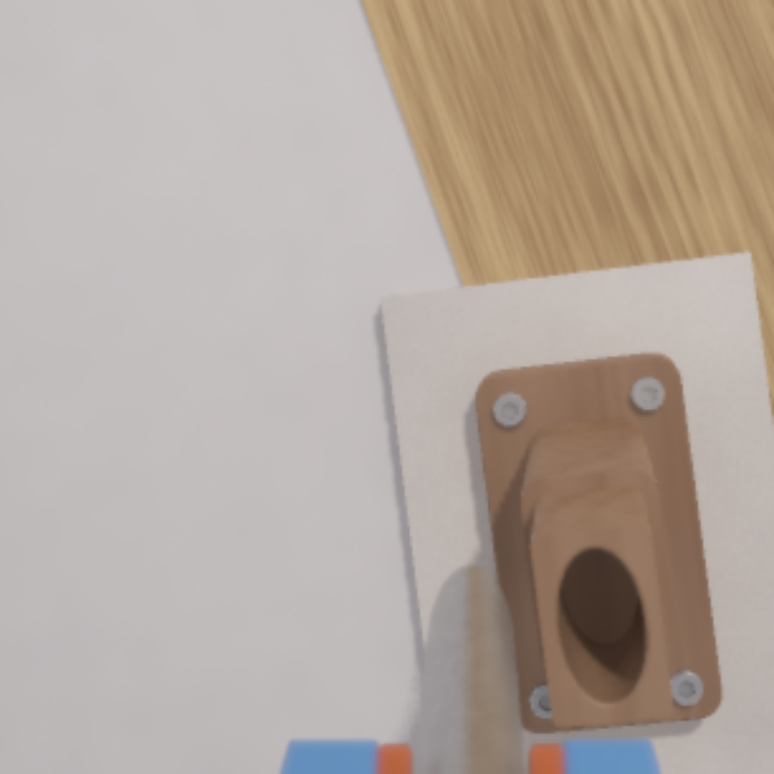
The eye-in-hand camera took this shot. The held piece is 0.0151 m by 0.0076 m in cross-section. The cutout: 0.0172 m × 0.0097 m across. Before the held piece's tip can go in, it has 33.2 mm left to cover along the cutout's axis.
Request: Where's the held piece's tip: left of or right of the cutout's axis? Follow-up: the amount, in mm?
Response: left, 12.5 mm
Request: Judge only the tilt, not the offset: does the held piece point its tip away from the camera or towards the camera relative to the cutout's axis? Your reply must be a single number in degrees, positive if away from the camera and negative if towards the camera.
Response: -3
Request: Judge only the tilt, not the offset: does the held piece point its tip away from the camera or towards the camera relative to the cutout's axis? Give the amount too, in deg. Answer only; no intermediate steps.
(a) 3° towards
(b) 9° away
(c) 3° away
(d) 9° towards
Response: a
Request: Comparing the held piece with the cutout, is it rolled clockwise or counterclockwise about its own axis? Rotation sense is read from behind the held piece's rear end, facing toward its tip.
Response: clockwise
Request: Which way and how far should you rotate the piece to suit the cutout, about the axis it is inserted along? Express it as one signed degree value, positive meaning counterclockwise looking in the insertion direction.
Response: +7°
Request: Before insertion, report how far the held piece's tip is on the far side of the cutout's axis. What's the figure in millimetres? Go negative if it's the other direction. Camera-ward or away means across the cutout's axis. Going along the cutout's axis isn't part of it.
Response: -7.5
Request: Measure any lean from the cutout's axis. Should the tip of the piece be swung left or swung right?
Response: It should be swung right.
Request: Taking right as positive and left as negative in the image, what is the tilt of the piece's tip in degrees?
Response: -5°
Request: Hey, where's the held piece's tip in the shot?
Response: (470,651)
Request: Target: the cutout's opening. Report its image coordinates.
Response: (601,627)
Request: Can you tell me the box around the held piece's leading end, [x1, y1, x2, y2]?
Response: [427, 566, 513, 735]
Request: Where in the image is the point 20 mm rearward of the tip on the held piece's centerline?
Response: (470,764)
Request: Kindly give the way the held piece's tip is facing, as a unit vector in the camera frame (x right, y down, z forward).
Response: [0.00, -0.04, 1.00]
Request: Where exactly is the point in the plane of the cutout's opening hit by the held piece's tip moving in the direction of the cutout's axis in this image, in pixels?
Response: (494,547)
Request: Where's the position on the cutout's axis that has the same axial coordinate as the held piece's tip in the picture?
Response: (608,754)
